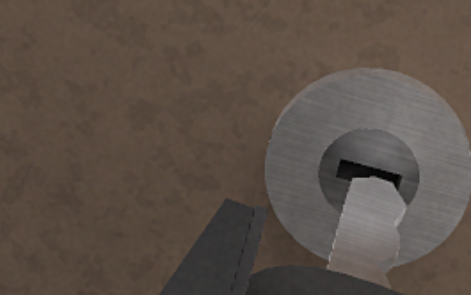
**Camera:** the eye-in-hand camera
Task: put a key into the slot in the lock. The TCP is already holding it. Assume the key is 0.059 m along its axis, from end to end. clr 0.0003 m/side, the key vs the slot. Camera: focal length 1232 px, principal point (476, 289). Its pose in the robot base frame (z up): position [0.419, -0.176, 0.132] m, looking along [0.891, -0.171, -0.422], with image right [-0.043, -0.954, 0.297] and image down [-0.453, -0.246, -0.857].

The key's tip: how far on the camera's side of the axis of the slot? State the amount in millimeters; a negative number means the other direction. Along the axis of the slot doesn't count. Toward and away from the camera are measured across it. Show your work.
Leading end at (381, 187), slot at (369, 176)
Gap along the axis ≈ 3.0 mm
Pushed straight in, it lands at (381, 179)
Its miss has a component of 2.0 px away from the camera
Scale that way ≈ 6.39 px/mm
Offset = 2.0 / 6.39 = 0.3 mm
Final answer: -0.3

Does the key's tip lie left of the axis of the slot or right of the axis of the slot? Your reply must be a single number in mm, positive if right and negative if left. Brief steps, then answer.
Leading end at (381, 187), slot at (369, 176)
Gap along the axis ≈ 3.0 mm
Pushed straight in, it lands at (381, 179)
Its miss has a component of 12.8 px right
Scale that way ≈ 6.89 px/mm
Offset = 12.8 / 6.89 = 1.9 mm
Final answer: 1.9

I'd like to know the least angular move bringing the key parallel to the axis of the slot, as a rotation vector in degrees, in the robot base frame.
[0, 2, 3]

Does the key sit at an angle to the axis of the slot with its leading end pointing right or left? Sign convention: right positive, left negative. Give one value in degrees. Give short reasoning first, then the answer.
Leading end at (381, 187)
30 mm back along its center line: (360, 282)
If it were straight, that would be at (374, 280)
The difference has a component of 14.3 px left
At about 8.22 px/mm, that's 14.3 / 8.22 = 1.7 mm
Its rear end leans asin(1.7 / 30) = 3° that way, so its leading end points right
Final answer: 3
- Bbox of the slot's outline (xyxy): [335, 158, 402, 193]
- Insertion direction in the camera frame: [-0.04, -0.45, 0.89]
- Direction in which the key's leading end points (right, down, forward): [0.02, -0.46, 0.89]
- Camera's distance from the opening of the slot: 18.1 cm
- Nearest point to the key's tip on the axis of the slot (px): (368, 183)
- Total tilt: 3 degrees
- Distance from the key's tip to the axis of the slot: 1.9 mm
